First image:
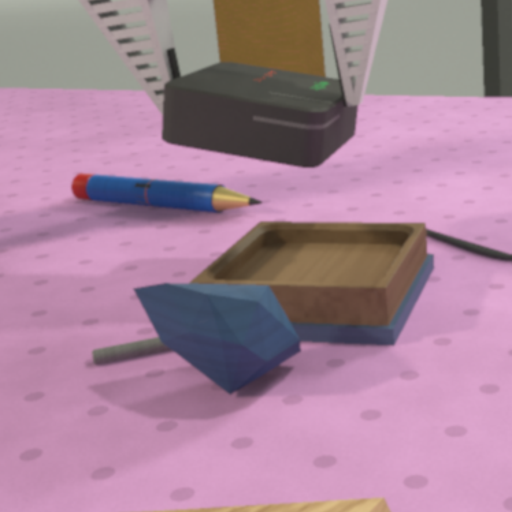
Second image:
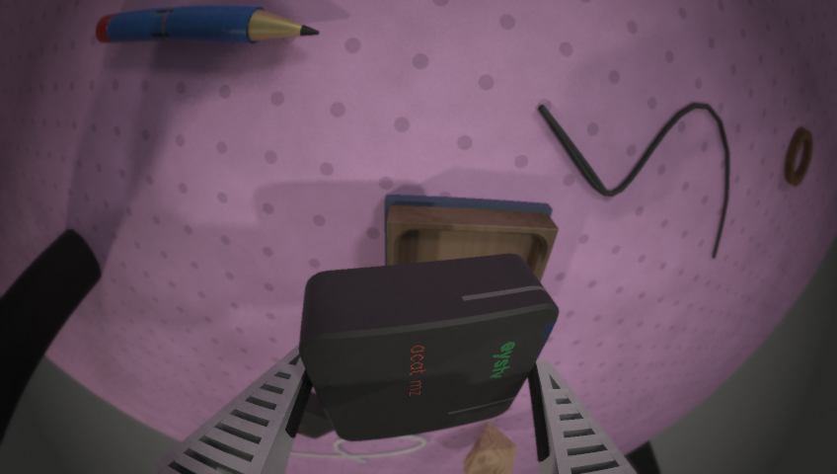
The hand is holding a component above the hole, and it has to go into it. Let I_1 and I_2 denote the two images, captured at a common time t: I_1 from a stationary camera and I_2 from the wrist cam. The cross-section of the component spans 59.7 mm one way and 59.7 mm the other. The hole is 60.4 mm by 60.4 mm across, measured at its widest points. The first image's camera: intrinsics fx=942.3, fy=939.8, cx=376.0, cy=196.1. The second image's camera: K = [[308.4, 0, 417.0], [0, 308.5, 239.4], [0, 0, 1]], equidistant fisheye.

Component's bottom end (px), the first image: (263, 137)
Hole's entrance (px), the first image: (315, 250)
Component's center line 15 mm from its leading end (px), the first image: (266, 99)
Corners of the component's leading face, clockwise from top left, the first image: (158, 142), (219, 111), (355, 134), (315, 170)
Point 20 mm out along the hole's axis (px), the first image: (310, 197)
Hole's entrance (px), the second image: (465, 292)
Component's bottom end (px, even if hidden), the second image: (418, 336)
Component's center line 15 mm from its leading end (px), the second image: (428, 376)
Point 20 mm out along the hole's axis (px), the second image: (472, 326)
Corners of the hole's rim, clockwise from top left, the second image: (398, 232), (547, 238), (512, 334), (397, 334)
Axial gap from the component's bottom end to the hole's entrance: 38.6 mm
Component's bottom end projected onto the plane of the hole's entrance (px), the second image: (417, 261)
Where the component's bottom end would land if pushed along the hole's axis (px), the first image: (272, 234)
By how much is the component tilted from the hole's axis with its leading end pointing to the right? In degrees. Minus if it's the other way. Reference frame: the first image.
-10
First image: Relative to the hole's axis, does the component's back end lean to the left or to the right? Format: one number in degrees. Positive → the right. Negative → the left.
10
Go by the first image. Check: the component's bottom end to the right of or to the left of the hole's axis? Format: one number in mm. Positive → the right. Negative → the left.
-15.3
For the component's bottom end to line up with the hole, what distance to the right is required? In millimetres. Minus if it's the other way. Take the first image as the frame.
15.3
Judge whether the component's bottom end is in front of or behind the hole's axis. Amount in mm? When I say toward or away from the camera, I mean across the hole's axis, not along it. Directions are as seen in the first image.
23.5 mm behind
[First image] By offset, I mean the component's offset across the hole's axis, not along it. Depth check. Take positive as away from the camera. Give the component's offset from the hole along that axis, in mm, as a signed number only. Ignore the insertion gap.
+23.5
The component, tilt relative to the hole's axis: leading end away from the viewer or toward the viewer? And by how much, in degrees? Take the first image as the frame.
3° away
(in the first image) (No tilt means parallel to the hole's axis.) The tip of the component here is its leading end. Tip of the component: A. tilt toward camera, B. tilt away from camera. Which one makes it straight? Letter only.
A
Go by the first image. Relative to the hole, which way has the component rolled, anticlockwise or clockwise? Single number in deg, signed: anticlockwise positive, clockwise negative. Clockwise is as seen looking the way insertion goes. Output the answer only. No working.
1
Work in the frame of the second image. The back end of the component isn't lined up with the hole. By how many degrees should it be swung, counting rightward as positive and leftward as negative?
-10°
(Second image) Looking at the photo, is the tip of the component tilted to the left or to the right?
To the left.
